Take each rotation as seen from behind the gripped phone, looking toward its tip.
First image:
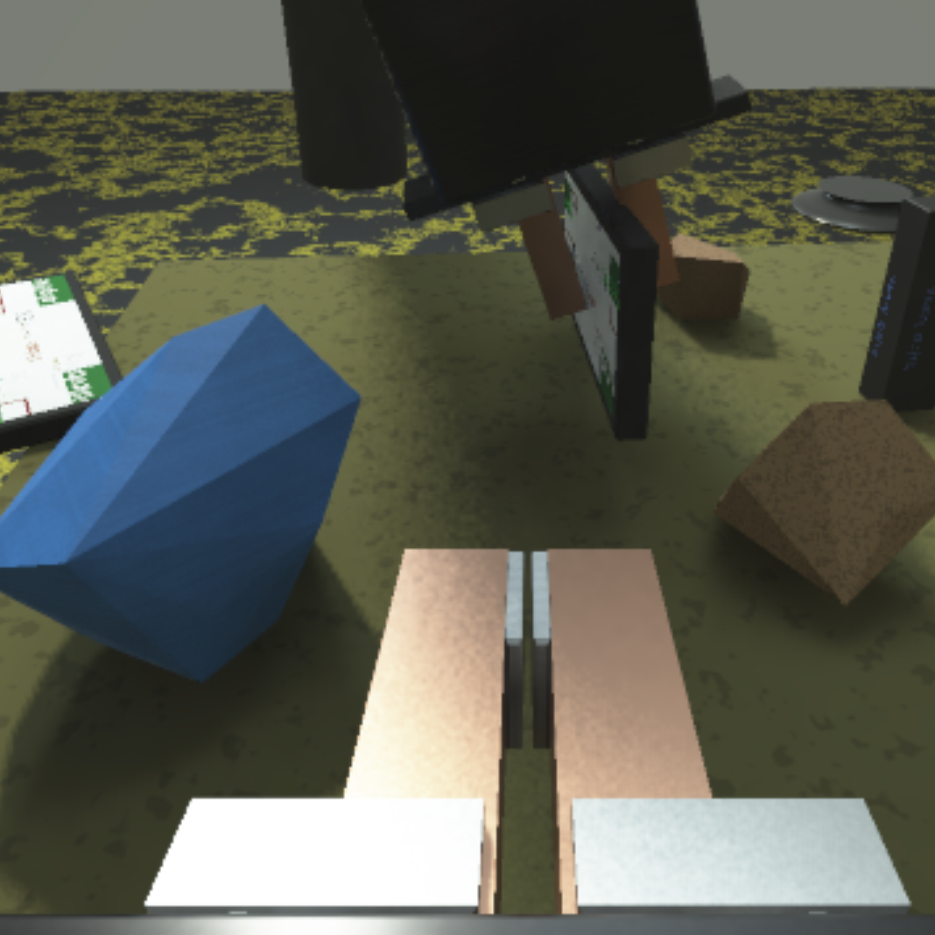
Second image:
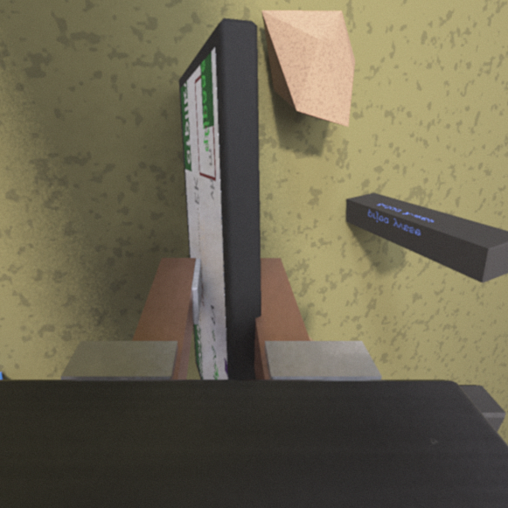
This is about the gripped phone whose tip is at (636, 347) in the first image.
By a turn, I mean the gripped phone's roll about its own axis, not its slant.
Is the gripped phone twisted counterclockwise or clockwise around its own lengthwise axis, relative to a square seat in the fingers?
Counterclockwise
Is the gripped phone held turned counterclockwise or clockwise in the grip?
Counterclockwise
